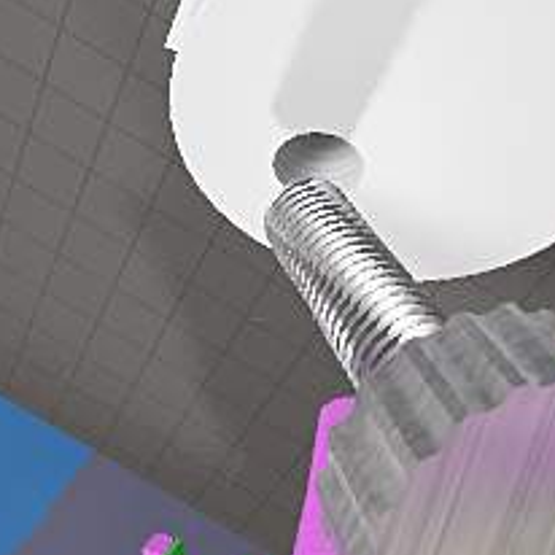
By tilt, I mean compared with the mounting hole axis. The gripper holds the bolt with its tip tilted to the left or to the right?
The tip is tilted to the left.

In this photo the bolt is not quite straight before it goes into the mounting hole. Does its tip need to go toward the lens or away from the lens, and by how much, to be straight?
Toward the lens, 20°

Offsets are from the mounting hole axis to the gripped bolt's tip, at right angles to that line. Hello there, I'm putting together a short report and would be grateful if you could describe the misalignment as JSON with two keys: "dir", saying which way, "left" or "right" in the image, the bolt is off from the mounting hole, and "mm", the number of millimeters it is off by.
{"dir": "left", "mm": 2}
